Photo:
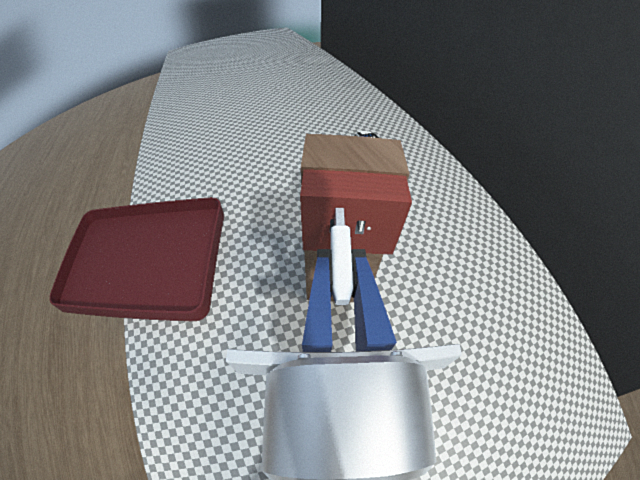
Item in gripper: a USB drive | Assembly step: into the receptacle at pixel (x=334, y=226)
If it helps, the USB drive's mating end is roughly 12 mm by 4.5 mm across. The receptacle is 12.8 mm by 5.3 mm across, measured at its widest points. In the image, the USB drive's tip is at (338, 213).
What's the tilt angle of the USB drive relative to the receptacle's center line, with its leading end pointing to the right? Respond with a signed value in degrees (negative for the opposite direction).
-3
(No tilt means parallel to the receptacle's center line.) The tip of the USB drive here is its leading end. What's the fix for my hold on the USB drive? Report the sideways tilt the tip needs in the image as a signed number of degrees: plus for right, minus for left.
3°
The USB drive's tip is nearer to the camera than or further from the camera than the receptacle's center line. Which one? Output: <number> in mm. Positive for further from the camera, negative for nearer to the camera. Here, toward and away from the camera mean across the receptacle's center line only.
-12.6
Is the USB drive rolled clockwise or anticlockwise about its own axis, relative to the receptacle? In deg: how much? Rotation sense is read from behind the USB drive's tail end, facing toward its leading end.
0 degrees
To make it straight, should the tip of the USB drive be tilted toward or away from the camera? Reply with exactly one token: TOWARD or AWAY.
AWAY
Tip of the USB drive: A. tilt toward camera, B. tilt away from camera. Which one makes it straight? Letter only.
B
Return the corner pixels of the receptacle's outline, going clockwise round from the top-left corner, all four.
(330, 219), (339, 219), (337, 232), (329, 232)
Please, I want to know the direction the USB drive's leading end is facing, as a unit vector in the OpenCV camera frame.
[0.00, -0.88, 0.47]
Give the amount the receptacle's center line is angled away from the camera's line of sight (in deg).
50 degrees
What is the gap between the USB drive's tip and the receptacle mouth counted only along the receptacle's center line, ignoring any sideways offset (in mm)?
1.1 mm
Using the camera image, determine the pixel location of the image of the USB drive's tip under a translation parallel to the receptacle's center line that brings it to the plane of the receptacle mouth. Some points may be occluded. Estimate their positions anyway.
(339, 212)
